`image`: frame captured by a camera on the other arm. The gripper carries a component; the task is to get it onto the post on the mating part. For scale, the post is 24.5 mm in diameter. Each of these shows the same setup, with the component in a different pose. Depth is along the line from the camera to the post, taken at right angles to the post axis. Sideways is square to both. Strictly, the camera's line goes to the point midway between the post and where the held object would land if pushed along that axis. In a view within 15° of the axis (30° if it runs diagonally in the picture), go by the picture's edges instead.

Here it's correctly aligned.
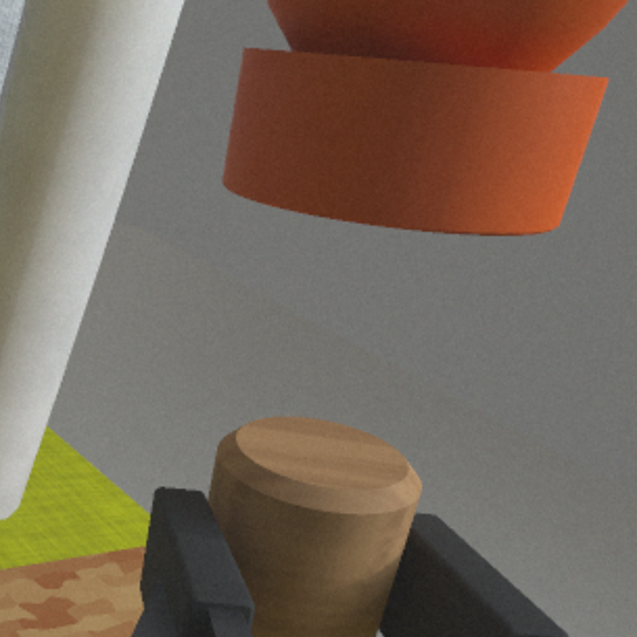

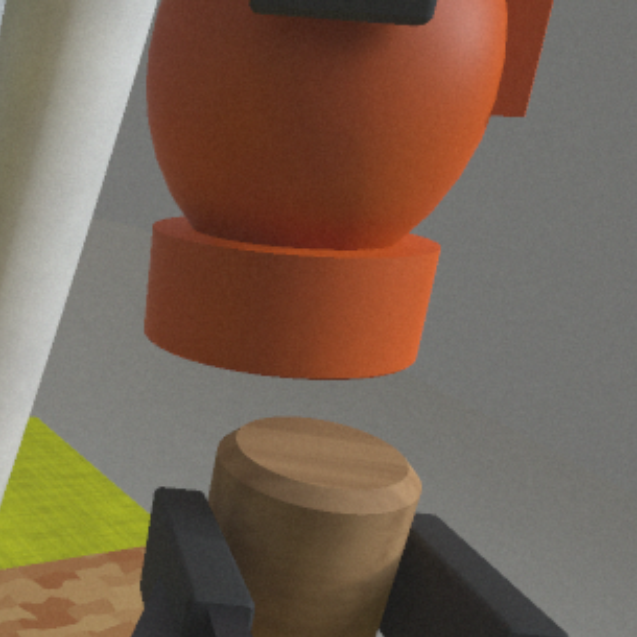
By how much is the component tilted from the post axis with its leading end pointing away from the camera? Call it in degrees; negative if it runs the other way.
-2

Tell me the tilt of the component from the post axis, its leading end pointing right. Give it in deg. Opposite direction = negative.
3

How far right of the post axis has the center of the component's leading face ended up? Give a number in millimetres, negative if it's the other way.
-8.2

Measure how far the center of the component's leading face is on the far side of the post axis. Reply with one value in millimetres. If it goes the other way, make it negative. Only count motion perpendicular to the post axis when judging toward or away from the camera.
9.3
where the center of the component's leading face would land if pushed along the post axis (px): (261, 410)

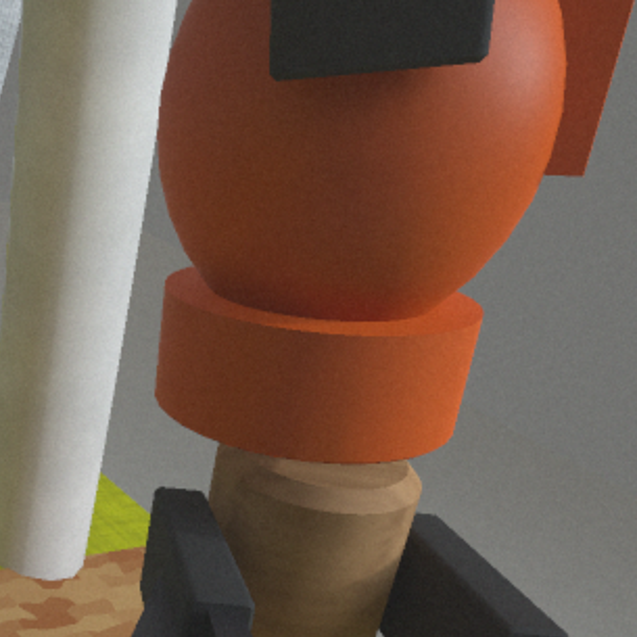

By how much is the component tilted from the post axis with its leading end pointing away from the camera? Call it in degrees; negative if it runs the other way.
0

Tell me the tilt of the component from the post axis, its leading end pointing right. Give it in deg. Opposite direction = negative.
3

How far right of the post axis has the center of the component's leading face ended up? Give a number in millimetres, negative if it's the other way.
-3.7

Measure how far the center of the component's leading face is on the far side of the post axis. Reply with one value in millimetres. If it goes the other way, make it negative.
-2.1
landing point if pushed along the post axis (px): (288, 450)

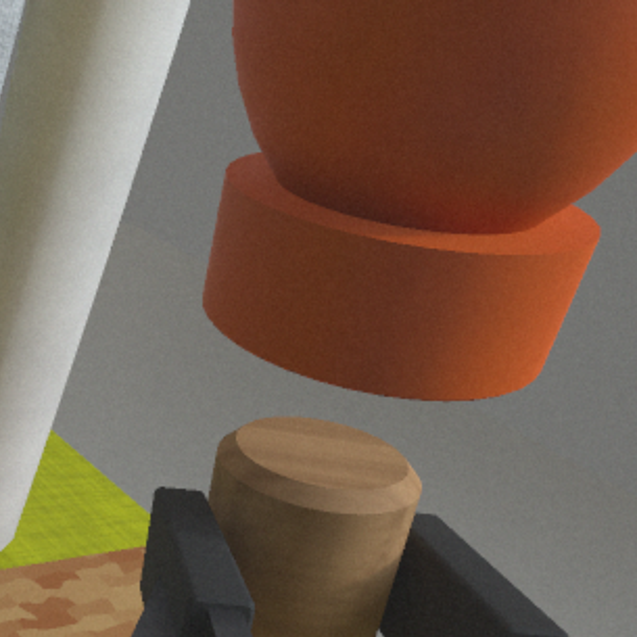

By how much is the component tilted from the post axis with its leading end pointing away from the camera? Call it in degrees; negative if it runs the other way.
6

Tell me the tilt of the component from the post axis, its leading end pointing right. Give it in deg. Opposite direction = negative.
-2

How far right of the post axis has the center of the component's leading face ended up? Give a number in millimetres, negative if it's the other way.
1.3

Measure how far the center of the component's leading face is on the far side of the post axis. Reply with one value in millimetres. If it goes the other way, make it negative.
-8.3
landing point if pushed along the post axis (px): (325, 479)

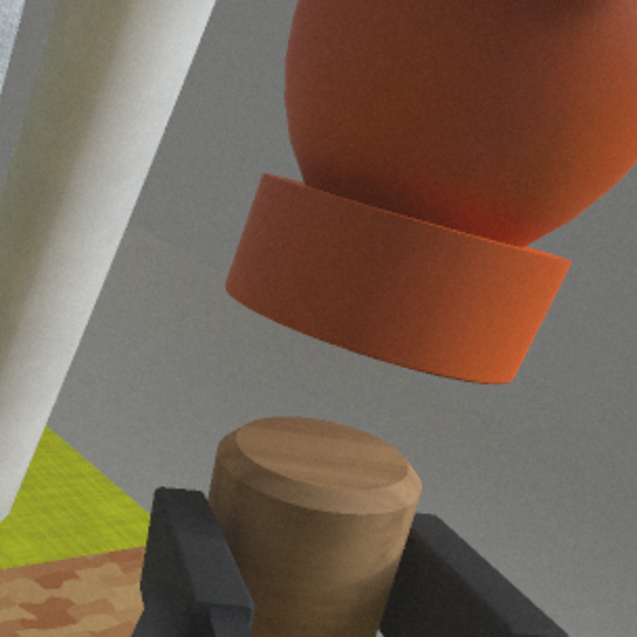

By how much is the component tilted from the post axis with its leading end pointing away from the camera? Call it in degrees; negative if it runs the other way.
-7

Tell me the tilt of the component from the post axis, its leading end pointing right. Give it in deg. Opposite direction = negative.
-8

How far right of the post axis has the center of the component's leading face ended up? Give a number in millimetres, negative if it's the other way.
1.4

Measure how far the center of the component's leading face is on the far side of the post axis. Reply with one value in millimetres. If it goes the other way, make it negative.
3.7
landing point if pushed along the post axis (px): (334, 441)

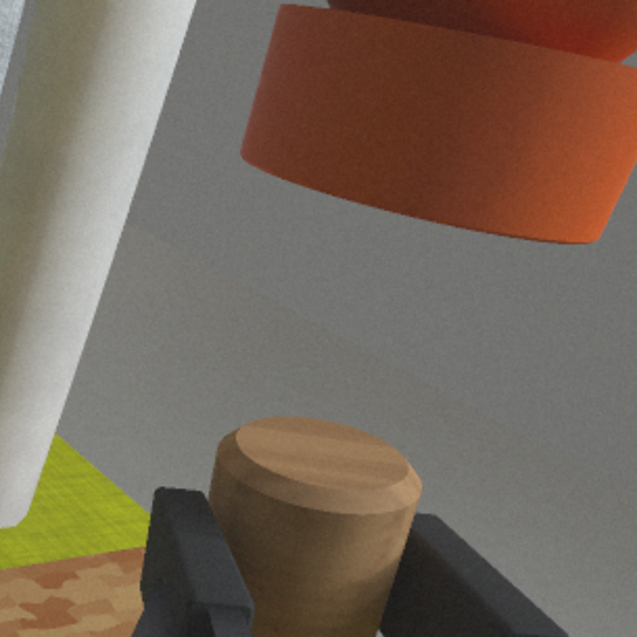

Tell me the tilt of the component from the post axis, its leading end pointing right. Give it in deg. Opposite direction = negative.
-6

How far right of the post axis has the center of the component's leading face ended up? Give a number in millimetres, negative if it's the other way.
2.4

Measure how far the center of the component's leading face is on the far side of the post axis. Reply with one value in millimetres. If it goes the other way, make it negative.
-7.1
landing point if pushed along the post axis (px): (335, 477)

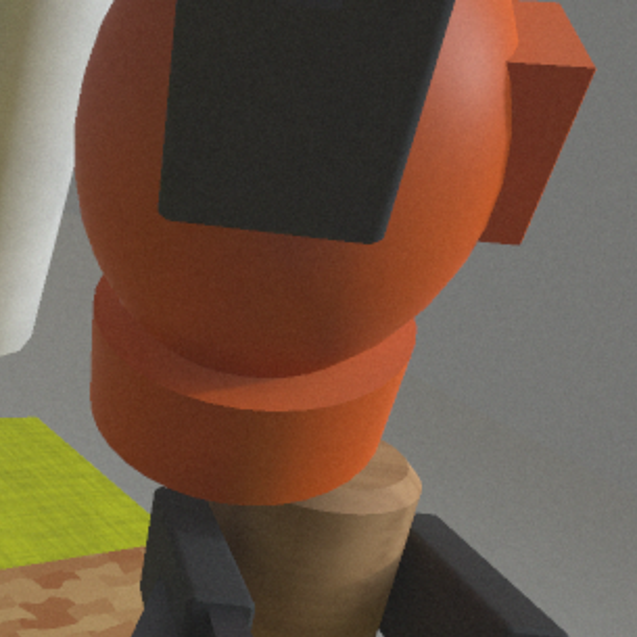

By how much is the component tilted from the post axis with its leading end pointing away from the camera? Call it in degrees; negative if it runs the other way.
19

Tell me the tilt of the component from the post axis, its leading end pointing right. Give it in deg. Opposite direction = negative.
-1

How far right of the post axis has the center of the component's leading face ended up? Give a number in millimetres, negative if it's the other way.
-11.2

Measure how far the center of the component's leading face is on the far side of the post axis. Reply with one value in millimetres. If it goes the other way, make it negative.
-3.9
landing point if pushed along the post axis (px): (225, 444)
